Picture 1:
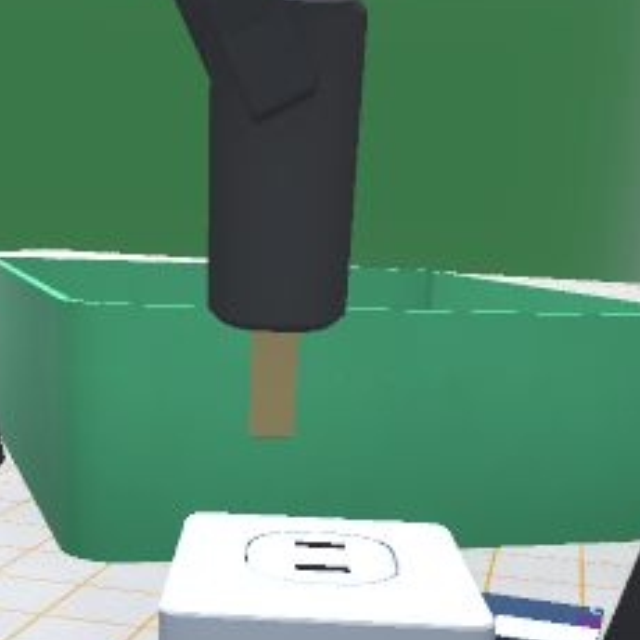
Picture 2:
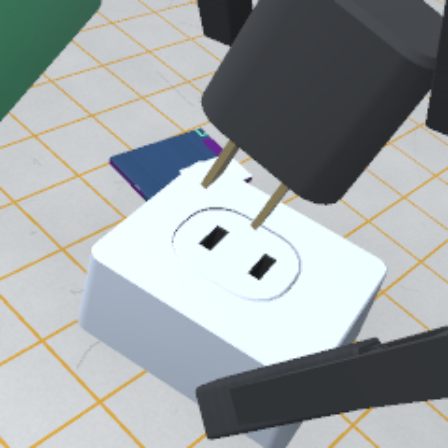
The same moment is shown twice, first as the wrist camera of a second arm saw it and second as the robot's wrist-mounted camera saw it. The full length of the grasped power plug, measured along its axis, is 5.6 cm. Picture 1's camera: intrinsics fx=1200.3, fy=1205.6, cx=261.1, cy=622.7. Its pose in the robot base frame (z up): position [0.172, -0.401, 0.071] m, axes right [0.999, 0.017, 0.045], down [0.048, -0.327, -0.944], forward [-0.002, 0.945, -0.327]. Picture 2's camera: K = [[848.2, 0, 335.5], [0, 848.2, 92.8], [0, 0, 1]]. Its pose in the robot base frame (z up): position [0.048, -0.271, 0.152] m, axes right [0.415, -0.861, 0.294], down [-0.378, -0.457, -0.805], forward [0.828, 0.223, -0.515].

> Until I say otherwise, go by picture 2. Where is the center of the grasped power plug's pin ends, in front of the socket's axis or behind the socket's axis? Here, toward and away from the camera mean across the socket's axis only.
in front
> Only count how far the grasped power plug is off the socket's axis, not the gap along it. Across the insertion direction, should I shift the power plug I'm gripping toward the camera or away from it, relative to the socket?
I should shift it away from the camera.
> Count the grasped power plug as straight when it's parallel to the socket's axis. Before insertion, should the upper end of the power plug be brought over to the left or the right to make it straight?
left
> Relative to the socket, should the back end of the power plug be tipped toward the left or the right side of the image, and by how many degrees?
Toward the left side, 13 degrees
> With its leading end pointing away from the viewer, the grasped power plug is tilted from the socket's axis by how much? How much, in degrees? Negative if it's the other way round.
5
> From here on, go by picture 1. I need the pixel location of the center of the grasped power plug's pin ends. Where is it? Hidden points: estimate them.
[270, 418]
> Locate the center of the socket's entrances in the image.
[321, 556]
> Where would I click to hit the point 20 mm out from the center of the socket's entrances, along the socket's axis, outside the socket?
[329, 423]
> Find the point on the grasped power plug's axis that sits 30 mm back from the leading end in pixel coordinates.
[279, 207]
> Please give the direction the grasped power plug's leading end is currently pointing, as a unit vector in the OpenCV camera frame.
[-0.03, 0.84, 0.54]
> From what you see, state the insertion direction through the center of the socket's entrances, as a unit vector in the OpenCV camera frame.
[-0.04, 0.94, 0.33]
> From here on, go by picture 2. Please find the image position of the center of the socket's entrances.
[238, 252]
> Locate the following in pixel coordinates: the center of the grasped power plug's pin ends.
[235, 200]
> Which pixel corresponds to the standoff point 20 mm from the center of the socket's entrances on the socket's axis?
[260, 183]
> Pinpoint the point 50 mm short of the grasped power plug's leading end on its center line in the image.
[362, 19]
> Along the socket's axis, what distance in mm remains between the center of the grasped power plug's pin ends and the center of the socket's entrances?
20.2 mm
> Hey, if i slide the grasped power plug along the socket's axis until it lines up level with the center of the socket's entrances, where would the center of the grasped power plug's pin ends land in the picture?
[212, 271]
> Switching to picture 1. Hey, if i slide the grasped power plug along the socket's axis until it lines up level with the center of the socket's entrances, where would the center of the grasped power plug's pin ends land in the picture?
[264, 551]
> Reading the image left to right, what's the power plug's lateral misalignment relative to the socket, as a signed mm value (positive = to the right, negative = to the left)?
-8.6 mm
